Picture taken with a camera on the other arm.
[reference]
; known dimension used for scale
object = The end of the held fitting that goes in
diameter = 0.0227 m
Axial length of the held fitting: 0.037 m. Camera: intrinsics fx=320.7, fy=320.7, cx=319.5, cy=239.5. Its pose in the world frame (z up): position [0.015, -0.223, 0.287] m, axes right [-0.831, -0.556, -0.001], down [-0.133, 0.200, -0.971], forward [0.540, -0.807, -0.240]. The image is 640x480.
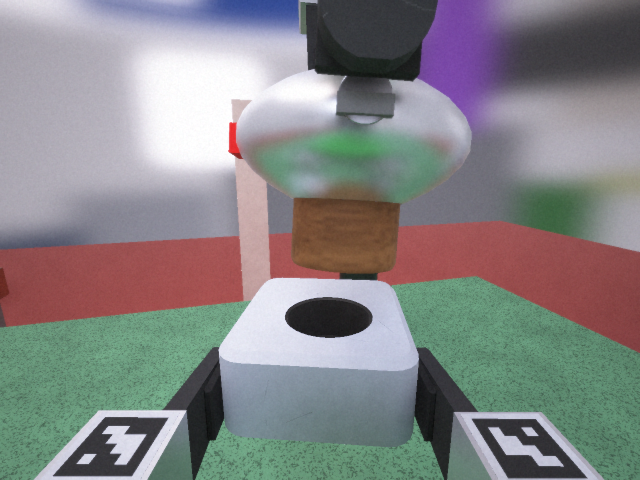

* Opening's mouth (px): (328, 314)
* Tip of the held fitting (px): (342, 263)
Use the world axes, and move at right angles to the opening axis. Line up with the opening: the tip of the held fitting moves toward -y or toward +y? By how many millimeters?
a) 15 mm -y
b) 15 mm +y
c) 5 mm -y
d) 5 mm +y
a
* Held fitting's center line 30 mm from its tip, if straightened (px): (344, 118)
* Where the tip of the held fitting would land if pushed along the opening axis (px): (340, 352)
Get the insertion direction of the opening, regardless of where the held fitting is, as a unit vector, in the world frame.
[0.00, 0.01, -1.00]
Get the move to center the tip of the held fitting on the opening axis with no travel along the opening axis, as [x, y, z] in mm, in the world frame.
[12.7, -14.7, -0.2]
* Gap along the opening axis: 22 mm
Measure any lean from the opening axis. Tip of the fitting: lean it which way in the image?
Right
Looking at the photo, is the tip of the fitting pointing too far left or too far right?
It's pointing too far left.
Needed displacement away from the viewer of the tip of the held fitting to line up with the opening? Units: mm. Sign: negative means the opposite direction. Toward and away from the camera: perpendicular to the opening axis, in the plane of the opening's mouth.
19
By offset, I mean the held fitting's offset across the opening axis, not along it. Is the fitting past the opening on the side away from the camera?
No
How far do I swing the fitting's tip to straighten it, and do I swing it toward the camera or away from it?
8.1°, away from the camera
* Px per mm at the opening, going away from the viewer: 1.6
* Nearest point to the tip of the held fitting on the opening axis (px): (329, 242)
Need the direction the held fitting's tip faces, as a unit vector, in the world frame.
[-0.03, 0.15, -0.99]
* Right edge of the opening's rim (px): (370, 315)
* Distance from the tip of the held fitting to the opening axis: 19 mm
